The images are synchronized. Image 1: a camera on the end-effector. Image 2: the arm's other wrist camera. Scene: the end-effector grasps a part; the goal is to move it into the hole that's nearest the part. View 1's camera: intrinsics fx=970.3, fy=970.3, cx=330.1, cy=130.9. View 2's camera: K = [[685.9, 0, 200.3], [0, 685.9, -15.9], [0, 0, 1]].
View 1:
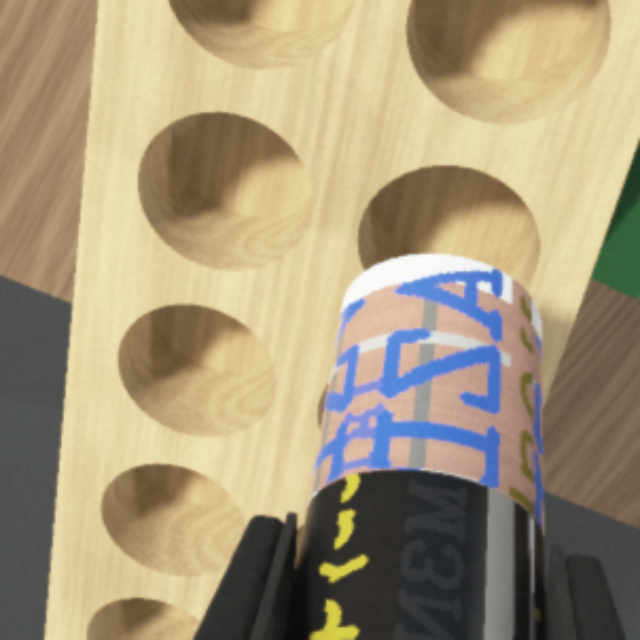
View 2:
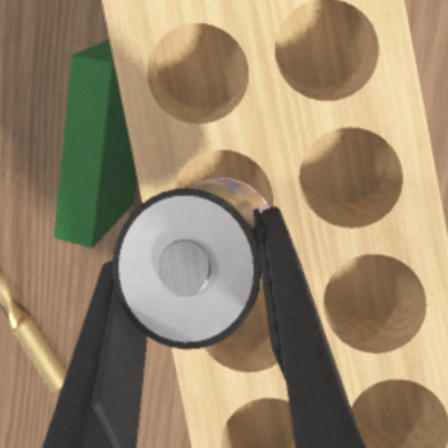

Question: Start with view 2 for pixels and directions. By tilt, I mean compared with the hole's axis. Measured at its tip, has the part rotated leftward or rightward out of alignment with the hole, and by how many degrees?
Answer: Rightward, 7°
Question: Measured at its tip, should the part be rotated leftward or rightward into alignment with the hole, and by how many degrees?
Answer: Leftward, 7°
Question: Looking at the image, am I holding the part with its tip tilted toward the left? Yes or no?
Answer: No
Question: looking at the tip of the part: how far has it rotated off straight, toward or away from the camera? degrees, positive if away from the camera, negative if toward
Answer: +16°
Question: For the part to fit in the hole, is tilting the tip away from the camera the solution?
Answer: No
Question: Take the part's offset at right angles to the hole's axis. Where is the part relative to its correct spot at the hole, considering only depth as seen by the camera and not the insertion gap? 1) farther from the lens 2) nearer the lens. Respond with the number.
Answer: 1
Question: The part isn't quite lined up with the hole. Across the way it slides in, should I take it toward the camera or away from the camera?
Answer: toward
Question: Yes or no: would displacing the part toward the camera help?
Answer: Yes
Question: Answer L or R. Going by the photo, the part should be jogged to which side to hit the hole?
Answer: L
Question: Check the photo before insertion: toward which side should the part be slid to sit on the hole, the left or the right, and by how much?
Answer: The left, 0.8 mm
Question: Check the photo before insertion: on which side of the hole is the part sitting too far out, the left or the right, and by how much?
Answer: The right, 0.8 mm
